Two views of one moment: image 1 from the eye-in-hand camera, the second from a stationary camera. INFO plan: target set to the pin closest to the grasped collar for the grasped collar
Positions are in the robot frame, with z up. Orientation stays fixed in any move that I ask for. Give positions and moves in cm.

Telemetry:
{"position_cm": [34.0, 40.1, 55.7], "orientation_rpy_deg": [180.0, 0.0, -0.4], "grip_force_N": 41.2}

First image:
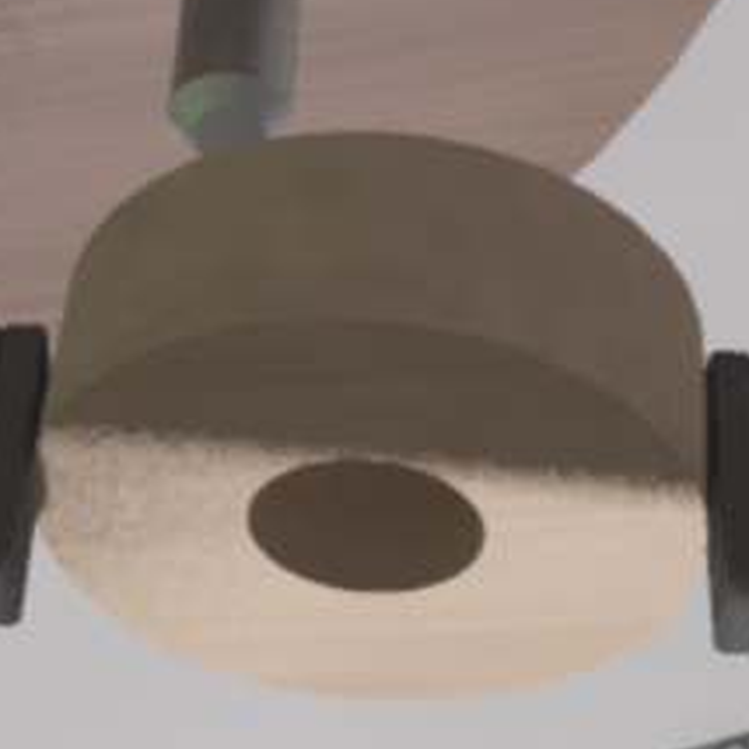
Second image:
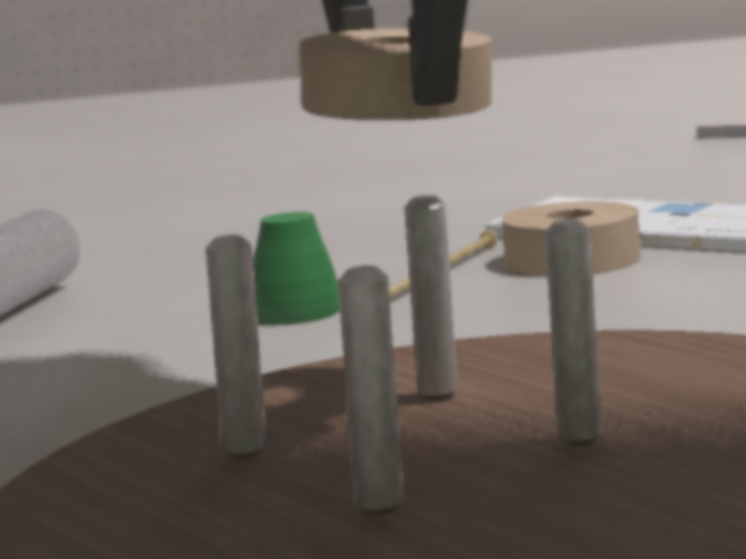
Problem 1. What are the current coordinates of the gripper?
[34.0, 40.1, 55.7]
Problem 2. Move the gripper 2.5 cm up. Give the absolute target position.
[34.0, 40.1, 58.2]
